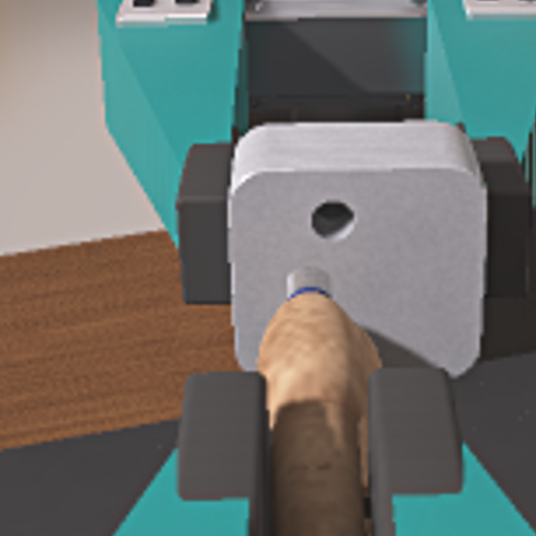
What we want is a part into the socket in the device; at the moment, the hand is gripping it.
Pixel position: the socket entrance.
(333, 220)
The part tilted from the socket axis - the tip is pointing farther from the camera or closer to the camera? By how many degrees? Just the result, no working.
8 deg closer
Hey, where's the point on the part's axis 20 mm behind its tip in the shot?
(313, 397)
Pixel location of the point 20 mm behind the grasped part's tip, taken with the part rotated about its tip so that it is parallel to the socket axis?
(310, 374)
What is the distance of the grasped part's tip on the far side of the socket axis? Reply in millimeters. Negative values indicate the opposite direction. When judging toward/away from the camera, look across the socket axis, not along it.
-0.5
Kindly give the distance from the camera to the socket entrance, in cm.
16.9 cm
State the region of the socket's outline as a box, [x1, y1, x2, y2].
[311, 201, 354, 240]
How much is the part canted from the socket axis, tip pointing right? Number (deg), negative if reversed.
-1
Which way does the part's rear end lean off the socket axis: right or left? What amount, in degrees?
1 deg right
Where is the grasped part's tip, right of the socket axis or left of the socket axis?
left
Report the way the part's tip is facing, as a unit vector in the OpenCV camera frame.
[-0.07, -0.61, 0.79]
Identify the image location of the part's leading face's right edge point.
(331, 282)
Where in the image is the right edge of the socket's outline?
(354, 220)
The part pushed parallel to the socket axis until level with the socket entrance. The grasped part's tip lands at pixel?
(308, 218)
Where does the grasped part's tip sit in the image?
(309, 283)
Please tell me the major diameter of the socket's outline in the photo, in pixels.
43
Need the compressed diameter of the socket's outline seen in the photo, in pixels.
39
